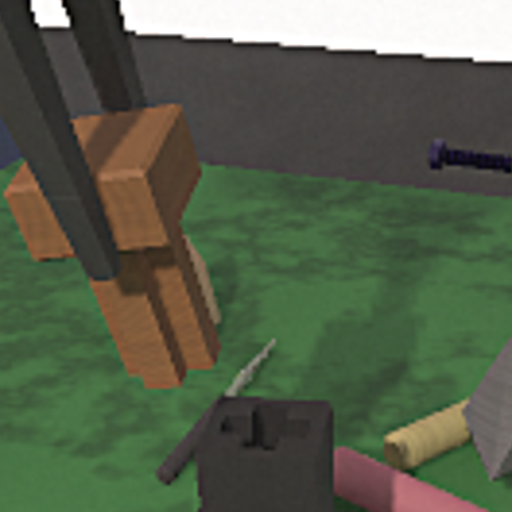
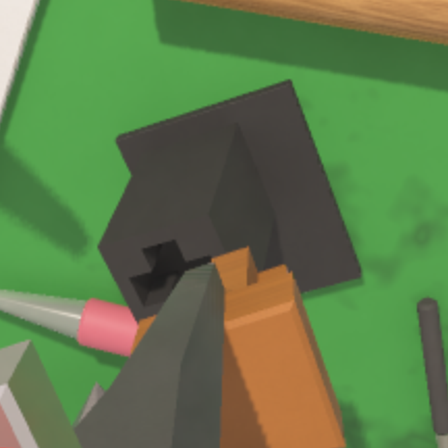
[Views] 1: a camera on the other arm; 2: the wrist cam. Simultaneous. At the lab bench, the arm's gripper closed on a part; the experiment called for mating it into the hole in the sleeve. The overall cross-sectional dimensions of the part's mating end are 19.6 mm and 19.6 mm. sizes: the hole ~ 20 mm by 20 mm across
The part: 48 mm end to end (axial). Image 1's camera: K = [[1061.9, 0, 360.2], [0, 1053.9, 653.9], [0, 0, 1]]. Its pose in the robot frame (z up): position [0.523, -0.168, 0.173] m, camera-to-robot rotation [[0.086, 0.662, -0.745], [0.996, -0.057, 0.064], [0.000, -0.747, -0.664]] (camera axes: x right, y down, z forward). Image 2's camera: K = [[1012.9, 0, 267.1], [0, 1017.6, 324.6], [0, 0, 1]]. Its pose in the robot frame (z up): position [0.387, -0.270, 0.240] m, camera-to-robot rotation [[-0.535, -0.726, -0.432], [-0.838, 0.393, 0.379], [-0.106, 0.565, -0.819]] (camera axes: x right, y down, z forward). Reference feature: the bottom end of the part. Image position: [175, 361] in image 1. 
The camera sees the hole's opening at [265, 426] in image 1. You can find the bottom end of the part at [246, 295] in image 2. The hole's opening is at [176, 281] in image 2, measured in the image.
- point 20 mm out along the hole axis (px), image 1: [259, 343]
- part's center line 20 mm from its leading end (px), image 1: [144, 278]
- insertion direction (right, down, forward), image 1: [0.00, 0.75, 0.66]
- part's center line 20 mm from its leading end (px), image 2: [244, 334]
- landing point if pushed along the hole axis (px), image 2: [254, 258]
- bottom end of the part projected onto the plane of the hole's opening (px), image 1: [182, 422]
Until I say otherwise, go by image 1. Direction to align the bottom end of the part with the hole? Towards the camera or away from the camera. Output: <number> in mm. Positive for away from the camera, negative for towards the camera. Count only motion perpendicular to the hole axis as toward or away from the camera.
-4.5
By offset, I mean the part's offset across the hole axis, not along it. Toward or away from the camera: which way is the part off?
Away from the camera
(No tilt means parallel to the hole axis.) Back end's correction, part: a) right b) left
a
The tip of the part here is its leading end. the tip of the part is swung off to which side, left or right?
right
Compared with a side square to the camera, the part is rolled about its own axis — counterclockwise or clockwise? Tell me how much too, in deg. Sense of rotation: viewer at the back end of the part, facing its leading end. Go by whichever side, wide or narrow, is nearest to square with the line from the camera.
25° clockwise
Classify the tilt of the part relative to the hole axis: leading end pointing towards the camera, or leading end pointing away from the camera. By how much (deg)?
6° away
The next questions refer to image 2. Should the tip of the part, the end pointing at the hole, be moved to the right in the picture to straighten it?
Yes
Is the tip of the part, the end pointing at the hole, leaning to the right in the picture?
No
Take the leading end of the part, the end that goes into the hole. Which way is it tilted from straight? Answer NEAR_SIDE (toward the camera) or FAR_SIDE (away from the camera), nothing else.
FAR_SIDE
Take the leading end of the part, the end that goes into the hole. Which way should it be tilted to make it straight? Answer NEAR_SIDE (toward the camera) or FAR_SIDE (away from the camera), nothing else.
NEAR_SIDE
